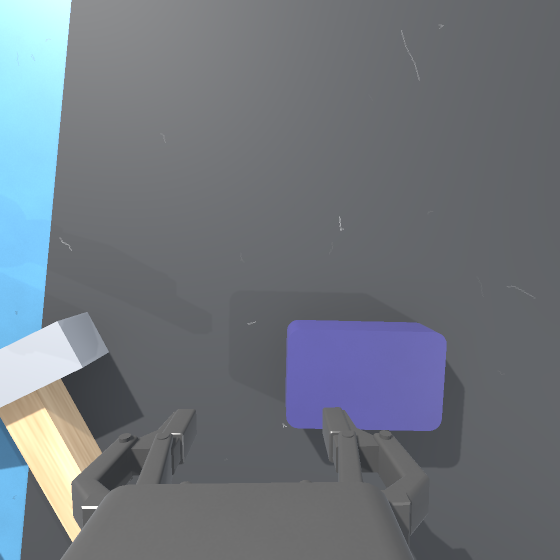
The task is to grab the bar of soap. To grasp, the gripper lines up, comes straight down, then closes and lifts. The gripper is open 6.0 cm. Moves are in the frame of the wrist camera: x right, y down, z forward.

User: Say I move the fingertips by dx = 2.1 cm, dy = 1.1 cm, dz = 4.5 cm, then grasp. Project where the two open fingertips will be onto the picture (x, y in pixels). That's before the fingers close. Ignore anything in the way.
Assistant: (248, 409) and (346, 407)

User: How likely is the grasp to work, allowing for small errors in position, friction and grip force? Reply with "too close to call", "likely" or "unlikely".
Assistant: unlikely

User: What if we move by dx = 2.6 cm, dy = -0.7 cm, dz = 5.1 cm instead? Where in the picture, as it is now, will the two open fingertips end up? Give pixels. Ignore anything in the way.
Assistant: (258, 376) and (353, 375)

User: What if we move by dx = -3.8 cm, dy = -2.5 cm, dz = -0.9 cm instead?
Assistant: (107, 376) and (241, 374)
